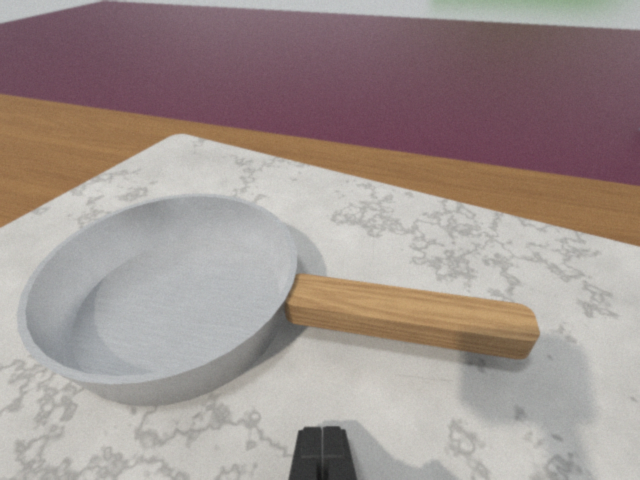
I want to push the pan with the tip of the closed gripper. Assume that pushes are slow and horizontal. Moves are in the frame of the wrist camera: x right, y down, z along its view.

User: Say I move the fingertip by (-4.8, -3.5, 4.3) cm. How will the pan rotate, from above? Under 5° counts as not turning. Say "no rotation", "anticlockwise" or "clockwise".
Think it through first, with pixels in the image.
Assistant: The push goes from (322, 451) to (226, 335).
In the image, it goes mostly up.
The center of mass is at (194, 295). Projected to the push's height, it's at (195, 299).
The push's line passes through the center of mass.
Pushing up, through the center of mass, slides it with almost no turn.
Answer: no rotation

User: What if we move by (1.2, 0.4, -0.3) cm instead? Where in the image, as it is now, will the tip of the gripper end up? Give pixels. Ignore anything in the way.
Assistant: (353, 466)

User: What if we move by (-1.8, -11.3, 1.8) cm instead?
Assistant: (280, 175)

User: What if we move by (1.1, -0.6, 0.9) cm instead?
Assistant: (348, 424)
